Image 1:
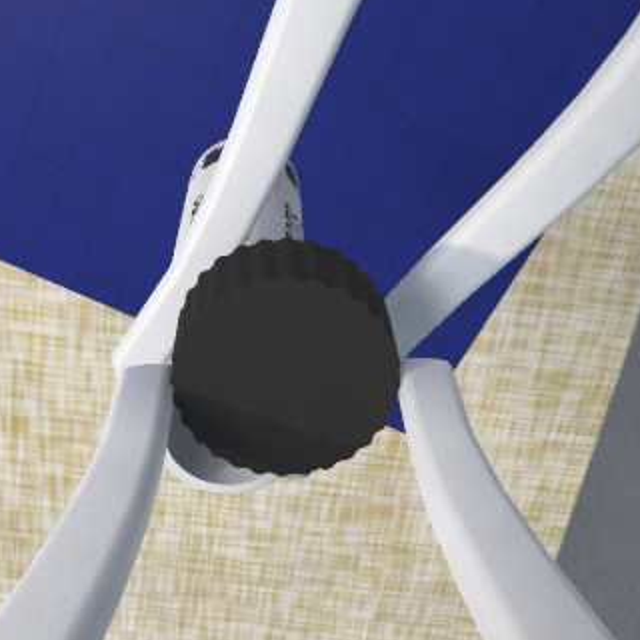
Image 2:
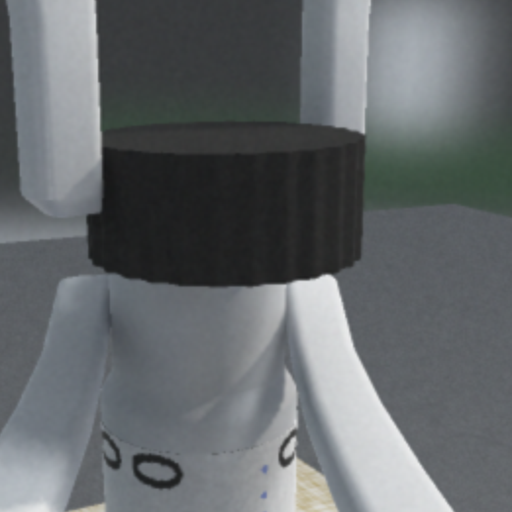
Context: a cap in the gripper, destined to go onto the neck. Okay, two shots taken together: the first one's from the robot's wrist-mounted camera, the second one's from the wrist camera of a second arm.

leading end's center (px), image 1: [284, 337]
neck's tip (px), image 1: [227, 433]
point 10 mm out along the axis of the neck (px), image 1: [224, 473]
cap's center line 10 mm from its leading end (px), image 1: [285, 373]
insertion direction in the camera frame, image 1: [-0.01, -0.52, 0.85]
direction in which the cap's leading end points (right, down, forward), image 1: [-0.02, -0.52, 0.85]
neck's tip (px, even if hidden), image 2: [197, 225]
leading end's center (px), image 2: [225, 251]
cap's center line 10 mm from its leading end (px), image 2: [224, 158]
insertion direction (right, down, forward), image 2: [0.01, 0.96, 0.29]
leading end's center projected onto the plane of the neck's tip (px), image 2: [225, 259]
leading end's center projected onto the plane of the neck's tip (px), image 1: [284, 334]
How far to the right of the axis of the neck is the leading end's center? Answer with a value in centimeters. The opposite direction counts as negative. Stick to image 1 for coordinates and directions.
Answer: 0.77
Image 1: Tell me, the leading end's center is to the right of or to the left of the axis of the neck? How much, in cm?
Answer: 0.77 cm right
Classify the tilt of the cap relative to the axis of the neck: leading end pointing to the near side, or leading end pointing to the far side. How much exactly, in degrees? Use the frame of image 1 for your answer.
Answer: 0°
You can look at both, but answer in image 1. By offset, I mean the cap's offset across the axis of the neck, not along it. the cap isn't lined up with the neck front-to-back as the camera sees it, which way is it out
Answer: forward, toward the camera
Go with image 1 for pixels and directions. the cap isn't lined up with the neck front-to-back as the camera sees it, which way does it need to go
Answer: back, away from the camera
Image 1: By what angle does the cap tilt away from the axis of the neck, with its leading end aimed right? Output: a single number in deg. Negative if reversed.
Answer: 0
